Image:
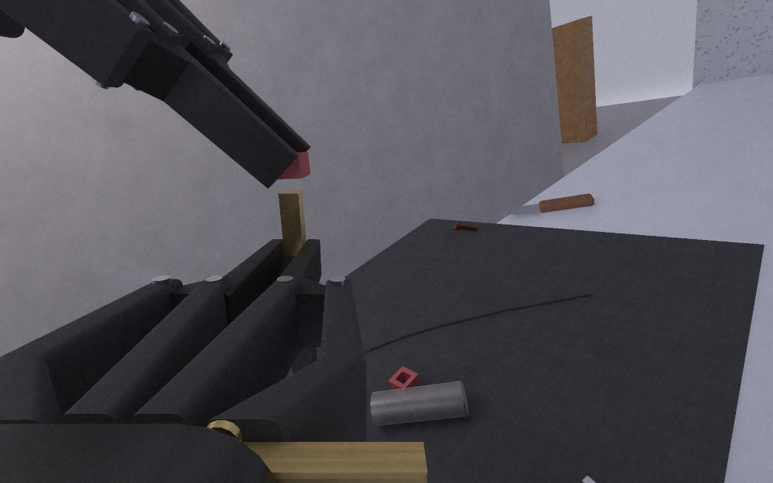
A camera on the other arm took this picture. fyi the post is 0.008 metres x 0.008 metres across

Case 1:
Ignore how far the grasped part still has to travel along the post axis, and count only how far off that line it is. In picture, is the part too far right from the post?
No
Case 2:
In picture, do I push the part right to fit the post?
Yes
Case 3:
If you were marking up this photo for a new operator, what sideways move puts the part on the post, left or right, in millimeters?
Right, 0.9 mm
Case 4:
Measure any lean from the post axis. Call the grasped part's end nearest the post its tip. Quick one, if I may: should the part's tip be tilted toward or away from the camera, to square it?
Away
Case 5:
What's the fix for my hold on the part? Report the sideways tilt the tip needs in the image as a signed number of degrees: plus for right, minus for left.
-2°
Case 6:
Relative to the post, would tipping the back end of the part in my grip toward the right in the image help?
Yes
